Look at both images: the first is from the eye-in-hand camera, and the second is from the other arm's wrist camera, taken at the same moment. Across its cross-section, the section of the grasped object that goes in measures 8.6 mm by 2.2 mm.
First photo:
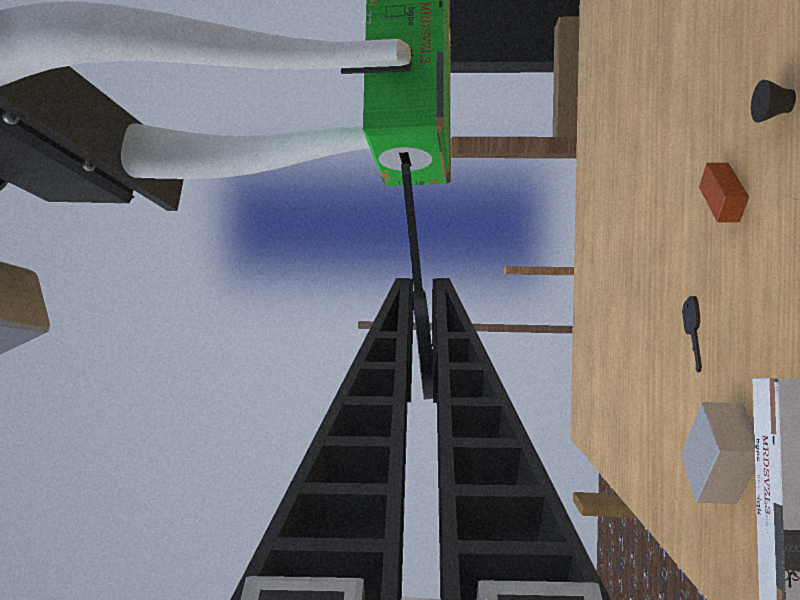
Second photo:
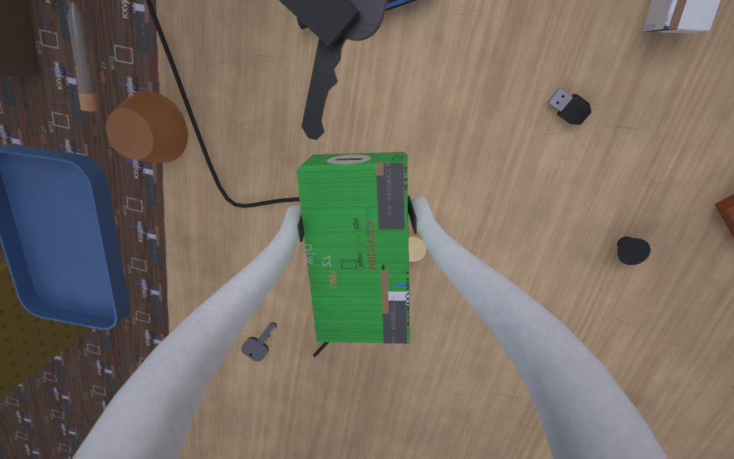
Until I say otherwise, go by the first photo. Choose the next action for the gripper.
Tilt the grasped object's rear end 7° left and 16° toward the camera, pivoting on its tip. Turn it 6° counterclockwise, as seen from its rear end. Move the grasped object 0.012 m away from the camera. Then guide it straight in.
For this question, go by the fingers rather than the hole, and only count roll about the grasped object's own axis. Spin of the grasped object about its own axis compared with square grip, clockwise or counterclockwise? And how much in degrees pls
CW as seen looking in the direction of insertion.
clockwise, 2°
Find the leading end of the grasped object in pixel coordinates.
(405, 164)
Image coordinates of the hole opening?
(405, 159)
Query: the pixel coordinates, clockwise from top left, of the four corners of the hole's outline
(398, 152), (408, 151), (411, 166), (402, 166)
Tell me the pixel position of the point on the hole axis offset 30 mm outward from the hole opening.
(404, 265)
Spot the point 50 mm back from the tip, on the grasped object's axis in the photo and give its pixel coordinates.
(425, 360)
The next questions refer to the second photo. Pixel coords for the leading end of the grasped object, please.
(312, 138)
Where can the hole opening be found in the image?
(348, 159)
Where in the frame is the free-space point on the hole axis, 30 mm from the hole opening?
(342, 61)
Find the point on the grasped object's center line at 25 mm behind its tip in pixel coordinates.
(329, 59)
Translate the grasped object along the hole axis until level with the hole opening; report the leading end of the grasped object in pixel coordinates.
(314, 159)
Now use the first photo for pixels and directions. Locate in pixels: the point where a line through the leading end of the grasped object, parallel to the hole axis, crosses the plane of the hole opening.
(405, 139)
